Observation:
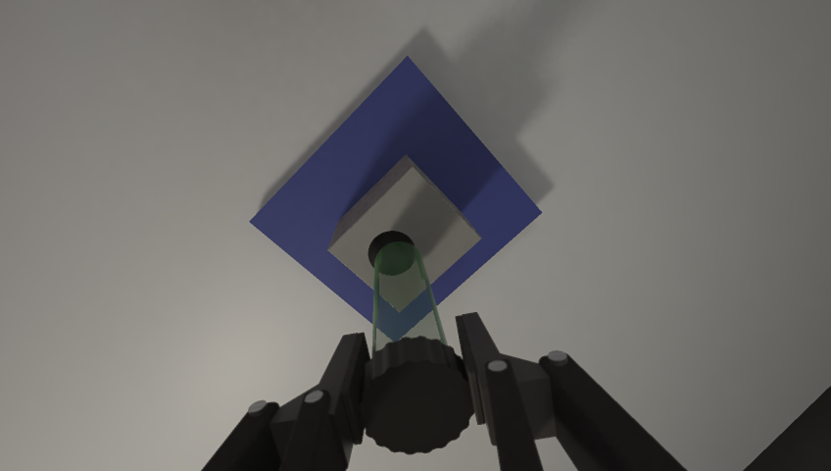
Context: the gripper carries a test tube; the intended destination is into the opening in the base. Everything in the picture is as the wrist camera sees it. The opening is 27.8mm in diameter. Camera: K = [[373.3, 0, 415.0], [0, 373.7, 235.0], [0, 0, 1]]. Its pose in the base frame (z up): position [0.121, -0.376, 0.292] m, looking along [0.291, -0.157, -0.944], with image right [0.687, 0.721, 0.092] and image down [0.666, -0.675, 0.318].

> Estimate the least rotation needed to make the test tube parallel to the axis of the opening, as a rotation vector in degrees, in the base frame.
[0, 0, 0]
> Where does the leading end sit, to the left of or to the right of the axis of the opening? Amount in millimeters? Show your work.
Leading end at (398, 263), opening at (392, 253)
Gap along the axis ≈ 9.1 mm
Pushed straight in, it lands at (398, 257)
Its miss has a component of 5.4 px to the right
Scale that way ≈ 1.73 px/mm
Offset = 5.4 / 1.73 = 3.1 mm
Answer: right, 3.1 mm
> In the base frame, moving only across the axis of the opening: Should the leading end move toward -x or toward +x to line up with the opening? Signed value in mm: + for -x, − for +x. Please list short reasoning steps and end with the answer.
Move to the right ≈ -3.1 mm, along [0.63, 0.78, 0.00]
Move away from the viewer ≈ -2.9 mm, along [0.78, -0.63, 0.00]
x: -3.1 × 0.63 + -2.9 × 0.78 = -4.2 mm
Answer: 4.2
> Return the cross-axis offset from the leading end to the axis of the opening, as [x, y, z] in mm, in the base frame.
[-4.2, -0.6, 0.0]
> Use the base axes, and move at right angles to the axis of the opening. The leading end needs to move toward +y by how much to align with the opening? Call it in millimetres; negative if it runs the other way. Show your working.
Move to the right ≈ -3.1 mm, along [0.63, 0.78, 0.00]
Move away from the viewer ≈ -2.9 mm, along [0.78, -0.63, 0.00]
y: -3.1 × 0.78 + -2.9 × -0.63 = -0.6 mm
Answer: -0.6
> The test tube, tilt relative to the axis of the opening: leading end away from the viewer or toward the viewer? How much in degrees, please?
0 deg
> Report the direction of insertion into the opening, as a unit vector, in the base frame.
[0.00, 0.00, -1.00]
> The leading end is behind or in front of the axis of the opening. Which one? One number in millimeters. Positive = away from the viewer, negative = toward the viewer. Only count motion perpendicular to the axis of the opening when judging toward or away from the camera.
2.9
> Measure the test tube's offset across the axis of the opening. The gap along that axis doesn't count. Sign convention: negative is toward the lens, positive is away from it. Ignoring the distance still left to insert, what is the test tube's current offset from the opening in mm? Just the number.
2.9
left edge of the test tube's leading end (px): (377, 266)
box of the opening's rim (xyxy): [368, 230, 415, 275]
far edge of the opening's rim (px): (394, 275)
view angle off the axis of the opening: 21 deg
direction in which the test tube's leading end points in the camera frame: [-0.09, -0.32, 0.94]
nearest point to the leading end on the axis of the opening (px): (392, 259)
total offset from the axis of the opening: 4.3 mm
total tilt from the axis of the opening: 0 deg
